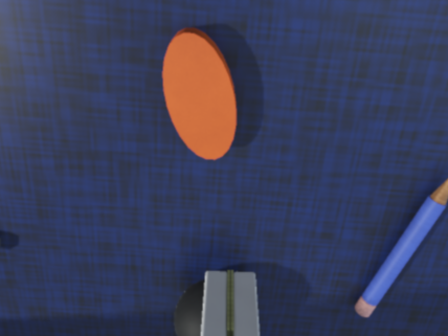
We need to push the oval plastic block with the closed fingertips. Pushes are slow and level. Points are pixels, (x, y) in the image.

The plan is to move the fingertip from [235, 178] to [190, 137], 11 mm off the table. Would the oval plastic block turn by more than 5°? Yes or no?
Yes
